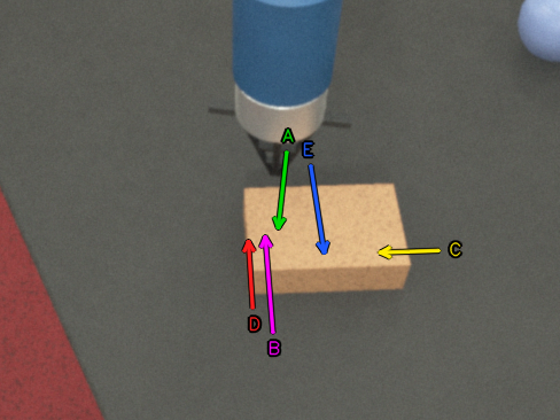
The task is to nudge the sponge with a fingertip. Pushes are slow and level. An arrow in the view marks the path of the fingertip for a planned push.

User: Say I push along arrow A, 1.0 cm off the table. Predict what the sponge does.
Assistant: It slides, and turns counterclockwise by about 20° (seen from above).
